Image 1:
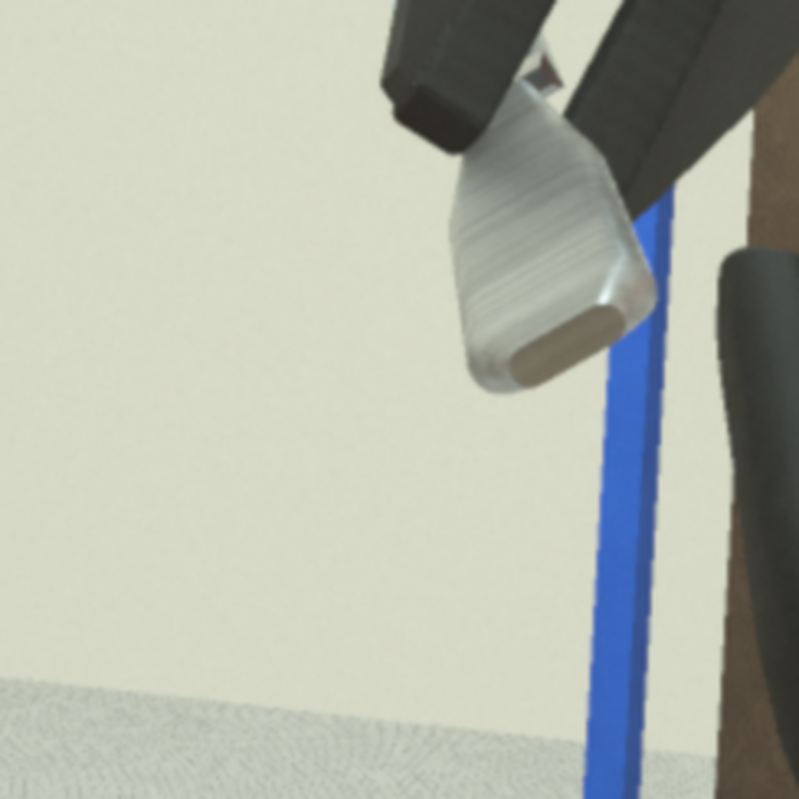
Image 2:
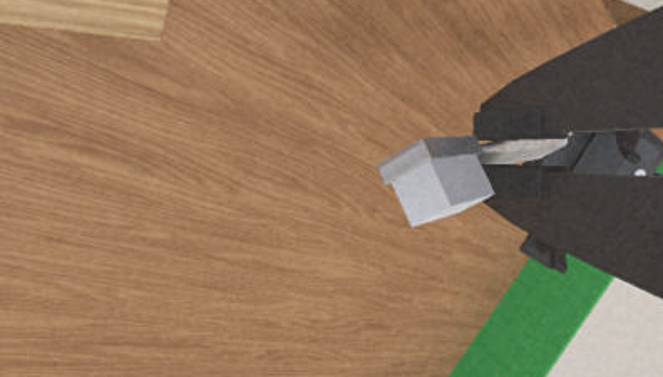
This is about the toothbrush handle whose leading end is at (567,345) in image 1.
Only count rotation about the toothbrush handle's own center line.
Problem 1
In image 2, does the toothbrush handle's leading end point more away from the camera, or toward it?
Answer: Away
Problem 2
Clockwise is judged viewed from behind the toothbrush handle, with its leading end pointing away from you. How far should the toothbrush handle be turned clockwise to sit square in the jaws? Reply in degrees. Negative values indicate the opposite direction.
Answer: 27.0
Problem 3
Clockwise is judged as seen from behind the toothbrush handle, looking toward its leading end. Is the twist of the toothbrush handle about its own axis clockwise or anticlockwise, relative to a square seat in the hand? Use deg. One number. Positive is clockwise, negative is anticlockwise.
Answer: -27.0
